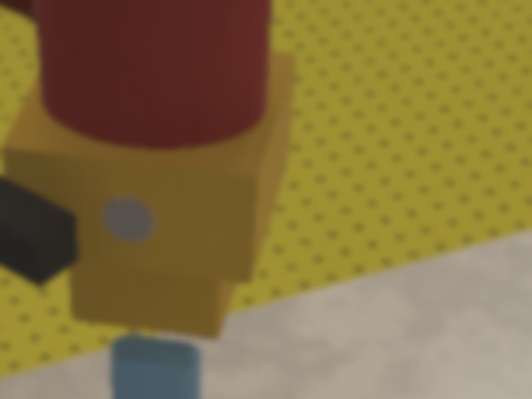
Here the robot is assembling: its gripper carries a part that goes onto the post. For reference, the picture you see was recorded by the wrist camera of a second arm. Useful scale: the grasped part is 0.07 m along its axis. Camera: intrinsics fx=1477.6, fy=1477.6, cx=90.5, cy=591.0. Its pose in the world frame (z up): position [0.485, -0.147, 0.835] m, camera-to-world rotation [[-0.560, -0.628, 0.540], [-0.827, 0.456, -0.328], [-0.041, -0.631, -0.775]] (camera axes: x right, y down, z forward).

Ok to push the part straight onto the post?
Yes. It's lined up and straight, so guide it straight on.
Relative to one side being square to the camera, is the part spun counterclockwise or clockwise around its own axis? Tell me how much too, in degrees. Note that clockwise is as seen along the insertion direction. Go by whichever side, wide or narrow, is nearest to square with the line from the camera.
Clockwise, 13°
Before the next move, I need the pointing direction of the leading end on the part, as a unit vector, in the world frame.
[0.00, 0.00, -1.00]
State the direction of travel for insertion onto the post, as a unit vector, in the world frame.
[0.00, 0.00, -1.00]
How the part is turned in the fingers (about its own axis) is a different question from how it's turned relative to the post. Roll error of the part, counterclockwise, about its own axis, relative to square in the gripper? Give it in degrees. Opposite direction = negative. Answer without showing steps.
27
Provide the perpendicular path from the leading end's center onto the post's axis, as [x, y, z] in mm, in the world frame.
[0.2, -0.3, 0.0]
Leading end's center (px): (154, 301)
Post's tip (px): (155, 343)
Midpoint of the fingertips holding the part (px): (171, 170)
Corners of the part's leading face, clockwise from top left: (93, 262), (237, 282), (219, 342), (69, 321)
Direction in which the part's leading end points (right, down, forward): [0.04, 0.63, 0.78]
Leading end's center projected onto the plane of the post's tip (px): (154, 345)
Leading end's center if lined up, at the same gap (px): (154, 300)
